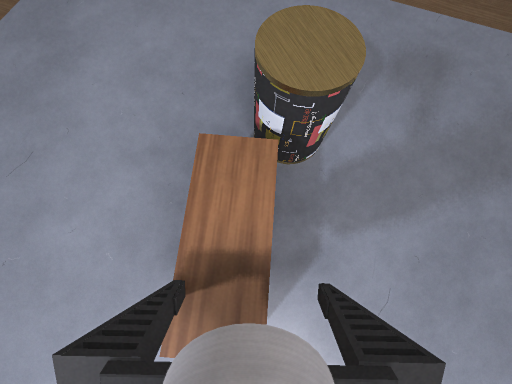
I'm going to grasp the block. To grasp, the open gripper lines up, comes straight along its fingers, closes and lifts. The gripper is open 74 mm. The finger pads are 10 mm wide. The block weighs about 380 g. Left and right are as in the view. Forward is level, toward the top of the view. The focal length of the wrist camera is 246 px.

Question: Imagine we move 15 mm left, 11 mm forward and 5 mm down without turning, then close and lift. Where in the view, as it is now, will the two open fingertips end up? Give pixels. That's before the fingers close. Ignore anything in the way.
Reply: [163, 268] and [288, 271]

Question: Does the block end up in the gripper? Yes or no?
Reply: Yes
